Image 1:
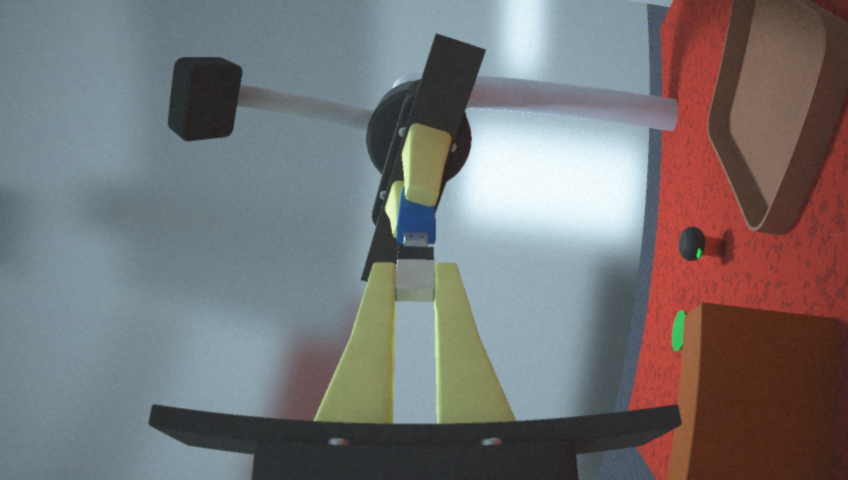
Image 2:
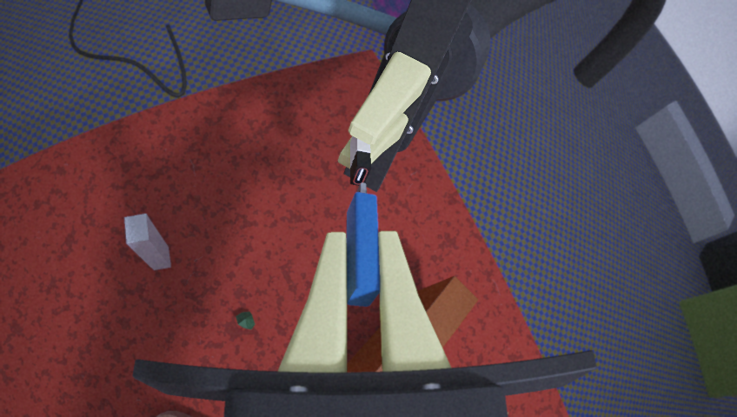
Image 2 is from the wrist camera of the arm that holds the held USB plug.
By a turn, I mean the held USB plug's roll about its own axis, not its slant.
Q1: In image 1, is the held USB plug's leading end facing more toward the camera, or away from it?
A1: Toward

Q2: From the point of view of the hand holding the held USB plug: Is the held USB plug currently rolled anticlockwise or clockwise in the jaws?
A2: Clockwise
